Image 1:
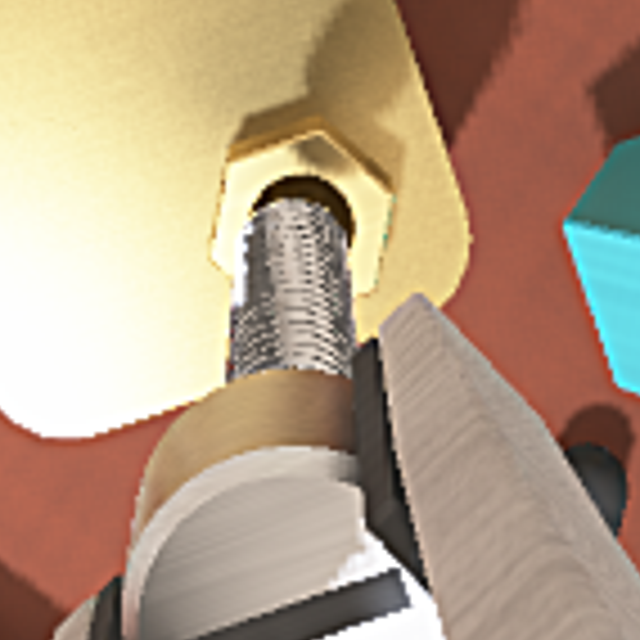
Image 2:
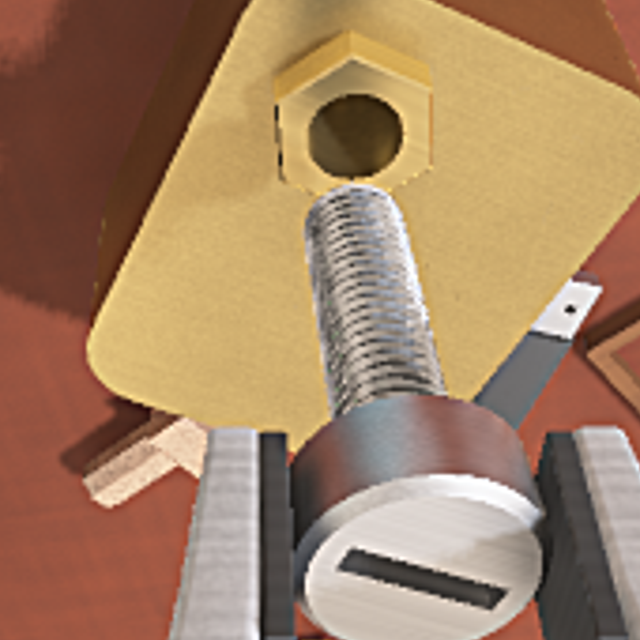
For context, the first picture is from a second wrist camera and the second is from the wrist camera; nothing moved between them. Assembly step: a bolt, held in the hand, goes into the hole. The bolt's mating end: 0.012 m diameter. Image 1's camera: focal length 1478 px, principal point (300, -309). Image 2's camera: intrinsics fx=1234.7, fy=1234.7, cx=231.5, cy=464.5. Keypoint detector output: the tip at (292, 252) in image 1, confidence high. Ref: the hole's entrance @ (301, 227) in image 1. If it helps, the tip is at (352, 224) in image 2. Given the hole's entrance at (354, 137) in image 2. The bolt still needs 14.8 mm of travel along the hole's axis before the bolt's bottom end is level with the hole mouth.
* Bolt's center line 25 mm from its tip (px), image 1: (292, 379)
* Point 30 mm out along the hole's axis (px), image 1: (302, 342)
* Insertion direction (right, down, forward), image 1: [0.00, 0.01, 1.00]
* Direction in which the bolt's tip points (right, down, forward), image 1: [-0.01, -0.06, 1.00]
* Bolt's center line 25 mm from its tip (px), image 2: (378, 355)
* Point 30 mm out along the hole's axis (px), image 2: (373, 286)
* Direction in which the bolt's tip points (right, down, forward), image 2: [-0.04, -0.69, 0.73]
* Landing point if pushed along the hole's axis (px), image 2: (344, 156)
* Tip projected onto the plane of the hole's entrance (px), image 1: (292, 204)
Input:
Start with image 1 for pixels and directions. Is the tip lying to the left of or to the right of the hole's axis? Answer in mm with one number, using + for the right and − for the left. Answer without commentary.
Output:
-1.0
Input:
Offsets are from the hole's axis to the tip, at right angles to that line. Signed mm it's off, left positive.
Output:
1.0 mm
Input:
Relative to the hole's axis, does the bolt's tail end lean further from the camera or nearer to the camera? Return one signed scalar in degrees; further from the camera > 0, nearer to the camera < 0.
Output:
4
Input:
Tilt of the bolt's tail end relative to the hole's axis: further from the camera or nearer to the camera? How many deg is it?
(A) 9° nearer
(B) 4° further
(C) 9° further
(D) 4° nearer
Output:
B
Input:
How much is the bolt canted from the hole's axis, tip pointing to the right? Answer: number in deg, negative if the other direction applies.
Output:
0
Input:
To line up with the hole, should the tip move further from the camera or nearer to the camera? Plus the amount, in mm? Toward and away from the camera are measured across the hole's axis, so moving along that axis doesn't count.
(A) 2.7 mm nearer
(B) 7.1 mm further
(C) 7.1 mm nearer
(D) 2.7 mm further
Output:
D
